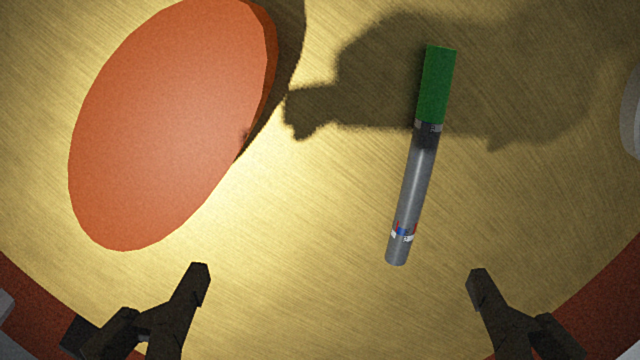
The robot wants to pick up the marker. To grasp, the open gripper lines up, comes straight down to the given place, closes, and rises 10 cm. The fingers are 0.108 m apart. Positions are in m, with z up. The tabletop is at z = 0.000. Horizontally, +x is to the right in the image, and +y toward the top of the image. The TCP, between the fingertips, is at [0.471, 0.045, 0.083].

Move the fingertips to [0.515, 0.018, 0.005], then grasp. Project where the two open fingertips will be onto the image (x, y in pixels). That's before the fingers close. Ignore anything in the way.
[319, 219] and [476, 221]

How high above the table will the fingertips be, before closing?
0.005 m

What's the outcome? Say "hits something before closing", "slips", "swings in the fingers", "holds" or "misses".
holds

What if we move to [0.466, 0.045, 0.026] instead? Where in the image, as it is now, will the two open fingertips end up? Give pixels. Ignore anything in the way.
[229, 198] and [424, 205]

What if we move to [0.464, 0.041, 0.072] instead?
[202, 259] and [444, 267]
